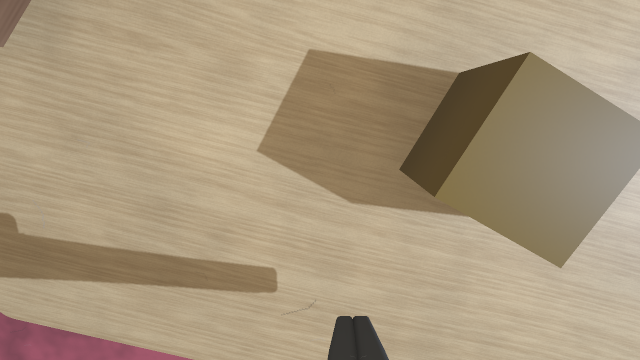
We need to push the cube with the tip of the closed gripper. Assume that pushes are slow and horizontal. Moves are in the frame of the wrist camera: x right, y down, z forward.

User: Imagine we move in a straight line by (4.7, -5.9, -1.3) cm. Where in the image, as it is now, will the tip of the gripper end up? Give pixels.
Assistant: (482, 186)

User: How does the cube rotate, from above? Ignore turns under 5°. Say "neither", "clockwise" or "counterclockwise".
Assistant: neither

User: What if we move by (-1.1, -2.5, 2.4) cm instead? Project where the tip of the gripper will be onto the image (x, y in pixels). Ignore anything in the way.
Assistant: (325, 254)

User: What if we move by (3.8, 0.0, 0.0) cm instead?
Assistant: (444, 327)

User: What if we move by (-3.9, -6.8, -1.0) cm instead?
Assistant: (253, 162)

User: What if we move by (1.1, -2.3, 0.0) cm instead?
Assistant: (378, 273)
